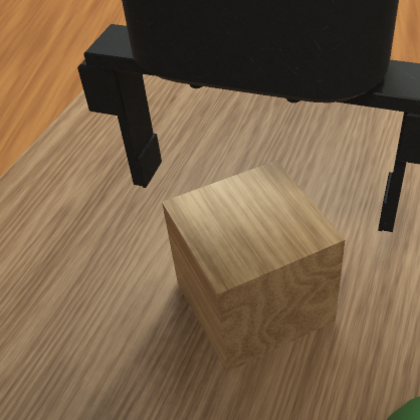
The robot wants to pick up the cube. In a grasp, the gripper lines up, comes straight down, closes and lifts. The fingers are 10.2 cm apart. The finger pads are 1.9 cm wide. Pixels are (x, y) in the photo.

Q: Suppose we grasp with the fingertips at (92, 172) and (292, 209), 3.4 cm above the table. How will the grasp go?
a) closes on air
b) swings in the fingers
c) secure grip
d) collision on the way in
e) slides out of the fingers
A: d
